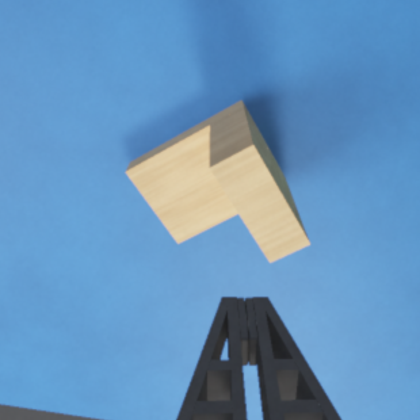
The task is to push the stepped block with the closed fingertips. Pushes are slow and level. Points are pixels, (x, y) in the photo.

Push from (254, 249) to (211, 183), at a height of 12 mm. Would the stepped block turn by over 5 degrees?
Yes.
